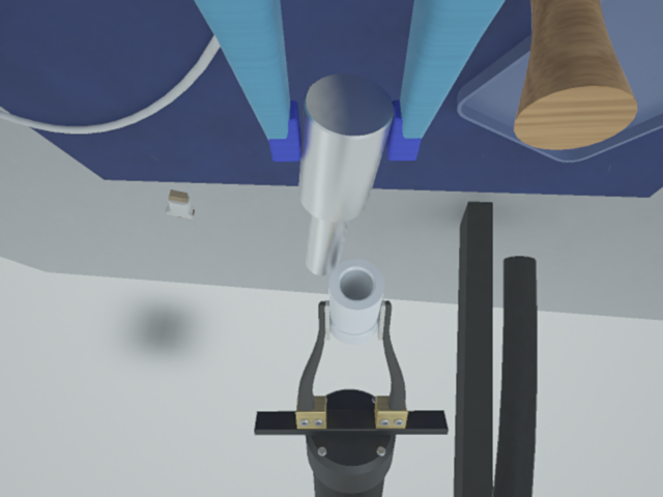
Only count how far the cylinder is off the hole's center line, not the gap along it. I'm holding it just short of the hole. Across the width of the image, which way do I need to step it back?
To the right.

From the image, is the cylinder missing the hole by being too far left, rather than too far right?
Yes

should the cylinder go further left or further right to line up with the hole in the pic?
further right

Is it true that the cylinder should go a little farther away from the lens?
No

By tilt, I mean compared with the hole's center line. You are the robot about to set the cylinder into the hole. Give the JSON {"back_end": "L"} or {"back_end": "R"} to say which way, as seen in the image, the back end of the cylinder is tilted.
{"back_end": "R"}
